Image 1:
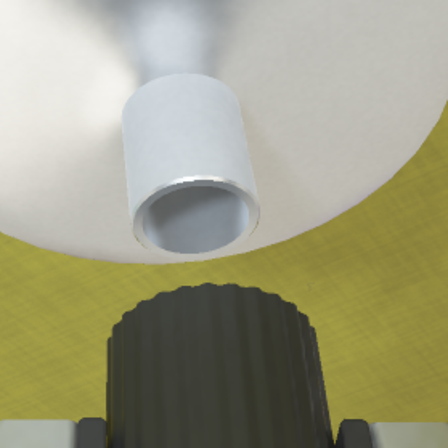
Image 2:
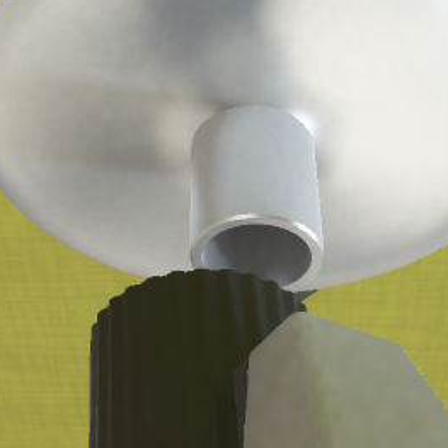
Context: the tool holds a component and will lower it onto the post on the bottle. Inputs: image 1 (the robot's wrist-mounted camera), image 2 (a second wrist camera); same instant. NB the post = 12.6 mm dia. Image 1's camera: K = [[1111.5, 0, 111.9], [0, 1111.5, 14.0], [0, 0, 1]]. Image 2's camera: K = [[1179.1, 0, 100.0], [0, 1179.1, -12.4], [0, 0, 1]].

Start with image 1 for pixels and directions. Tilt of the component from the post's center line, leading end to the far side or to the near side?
Far side
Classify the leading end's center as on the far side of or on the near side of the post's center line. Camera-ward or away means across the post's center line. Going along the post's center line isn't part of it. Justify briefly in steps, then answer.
Image 1: leading end at (211, 348), post at (195, 220)
Image 2: leading end at (201, 338), post at (256, 258)
Let g be the gap along the axis, d the offset away from image 1's camera, and s the offset to the right in image 1
s ≈ -0.2 mm
In image 1 it looks 11.7 mm out along the axis: 0.79 g + 0.61 d = 11.7
In image 2 it looks -5.0 mm across the axis (right is positive): -0.9 d - 0.44 s = -5.0
Solving: g = 10.4 mm, d = 5.7 mm
Final answer: Far side
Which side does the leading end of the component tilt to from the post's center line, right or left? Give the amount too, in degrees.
Right, 3°
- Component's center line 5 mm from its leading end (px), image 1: (215, 397)
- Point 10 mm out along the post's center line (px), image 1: (208, 310)
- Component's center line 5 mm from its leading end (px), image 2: (205, 390)
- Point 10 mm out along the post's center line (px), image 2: (260, 352)
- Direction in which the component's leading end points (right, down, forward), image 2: [0.00, -0.62, 0.78]
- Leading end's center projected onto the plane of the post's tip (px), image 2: (202, 241)
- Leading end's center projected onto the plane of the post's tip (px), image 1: (198, 256)
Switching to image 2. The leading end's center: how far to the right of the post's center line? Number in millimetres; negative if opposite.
-5.0
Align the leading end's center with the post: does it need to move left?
No
